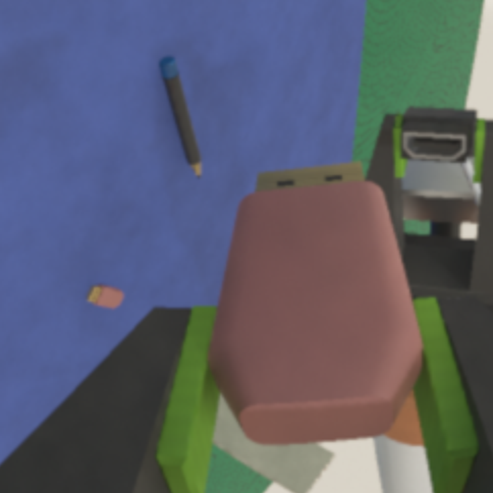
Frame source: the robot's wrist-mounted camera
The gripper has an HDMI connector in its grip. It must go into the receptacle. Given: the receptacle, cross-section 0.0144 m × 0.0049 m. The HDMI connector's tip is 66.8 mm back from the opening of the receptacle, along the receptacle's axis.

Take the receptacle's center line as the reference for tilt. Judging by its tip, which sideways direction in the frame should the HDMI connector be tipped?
Right
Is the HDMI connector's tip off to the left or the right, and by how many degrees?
The left, 20°
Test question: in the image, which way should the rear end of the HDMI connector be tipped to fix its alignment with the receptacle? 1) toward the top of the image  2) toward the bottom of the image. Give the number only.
1
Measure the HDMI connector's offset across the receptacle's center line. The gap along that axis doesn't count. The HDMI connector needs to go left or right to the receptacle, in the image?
Right
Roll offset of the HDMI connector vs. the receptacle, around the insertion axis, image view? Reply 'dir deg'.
ccw 5
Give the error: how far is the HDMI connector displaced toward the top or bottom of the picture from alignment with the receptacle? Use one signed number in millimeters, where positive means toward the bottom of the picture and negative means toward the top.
-11.9 mm
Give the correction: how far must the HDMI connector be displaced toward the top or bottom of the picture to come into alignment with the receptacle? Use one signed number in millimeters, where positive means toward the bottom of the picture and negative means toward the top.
+11.9 mm
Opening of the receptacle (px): (433, 146)
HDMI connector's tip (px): (310, 180)
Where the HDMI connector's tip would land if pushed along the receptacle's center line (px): (397, 97)
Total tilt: 22 degrees
